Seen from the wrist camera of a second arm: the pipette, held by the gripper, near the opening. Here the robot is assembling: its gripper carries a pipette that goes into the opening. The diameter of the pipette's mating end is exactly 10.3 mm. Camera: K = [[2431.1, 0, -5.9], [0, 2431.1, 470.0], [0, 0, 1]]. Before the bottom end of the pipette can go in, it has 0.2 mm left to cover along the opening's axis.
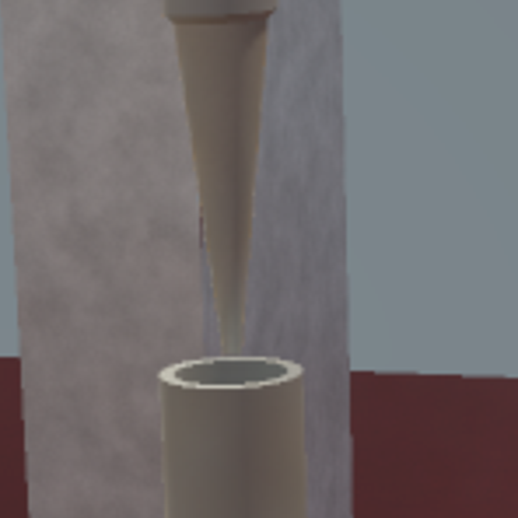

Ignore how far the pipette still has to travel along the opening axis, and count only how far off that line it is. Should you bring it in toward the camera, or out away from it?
In toward the camera
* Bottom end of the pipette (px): [232, 354]
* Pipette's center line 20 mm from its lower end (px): [226, 174]
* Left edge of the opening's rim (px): [173, 374]
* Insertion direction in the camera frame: [0.06, 0.97, 0.25]
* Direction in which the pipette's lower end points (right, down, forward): [0.06, 0.97, 0.25]
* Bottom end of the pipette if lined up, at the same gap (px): [230, 370]
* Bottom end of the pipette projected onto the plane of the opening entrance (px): [232, 355]
